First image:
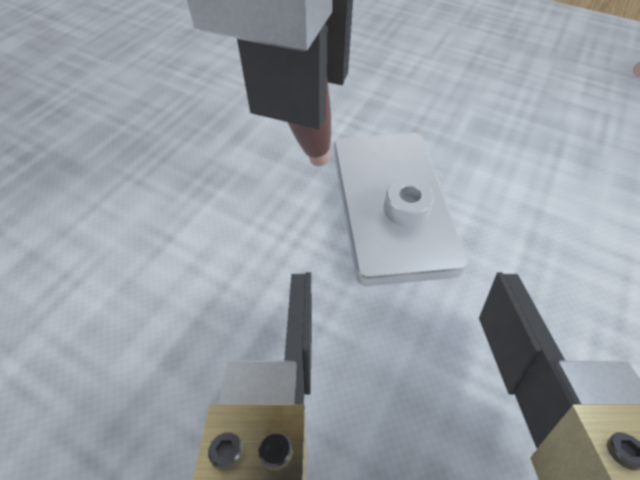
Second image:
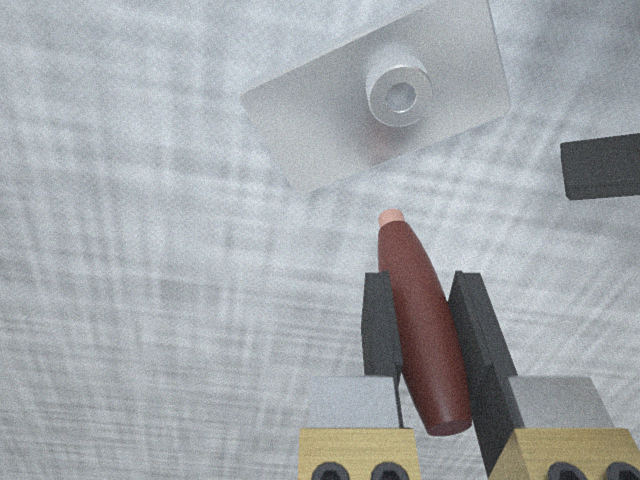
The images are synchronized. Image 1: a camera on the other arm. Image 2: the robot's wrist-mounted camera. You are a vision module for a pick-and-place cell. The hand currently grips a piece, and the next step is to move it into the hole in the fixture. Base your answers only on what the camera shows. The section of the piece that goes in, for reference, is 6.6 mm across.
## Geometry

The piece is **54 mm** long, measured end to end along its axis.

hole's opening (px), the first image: (410, 194)
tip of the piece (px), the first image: (319, 158)
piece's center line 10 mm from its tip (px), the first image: (313, 135)
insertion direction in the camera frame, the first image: [0.00, 0.56, 0.83]
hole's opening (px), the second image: (400, 97)
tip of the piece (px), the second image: (390, 217)
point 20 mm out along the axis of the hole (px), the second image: (414, 140)
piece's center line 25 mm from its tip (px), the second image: (412, 297)
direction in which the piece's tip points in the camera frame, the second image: [-0.10, -0.74, 0.66]
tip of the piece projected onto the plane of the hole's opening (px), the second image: (388, 204)
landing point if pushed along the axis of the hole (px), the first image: (319, 170)

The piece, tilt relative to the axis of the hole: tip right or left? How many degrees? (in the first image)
9 degrees right

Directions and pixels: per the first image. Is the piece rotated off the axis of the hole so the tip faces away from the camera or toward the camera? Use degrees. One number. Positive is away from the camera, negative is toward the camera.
5

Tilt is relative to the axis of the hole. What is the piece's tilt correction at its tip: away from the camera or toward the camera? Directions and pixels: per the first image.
The tip needs 5° toward the camera.

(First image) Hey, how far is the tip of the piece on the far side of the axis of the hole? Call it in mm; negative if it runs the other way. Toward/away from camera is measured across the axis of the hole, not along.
5.2

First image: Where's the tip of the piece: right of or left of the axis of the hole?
left

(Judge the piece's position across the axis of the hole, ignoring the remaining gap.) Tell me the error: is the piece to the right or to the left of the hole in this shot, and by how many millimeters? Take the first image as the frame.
To the left, 29.8 millimeters

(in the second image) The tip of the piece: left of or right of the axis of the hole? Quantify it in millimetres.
8.8 mm left

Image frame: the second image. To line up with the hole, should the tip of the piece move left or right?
right
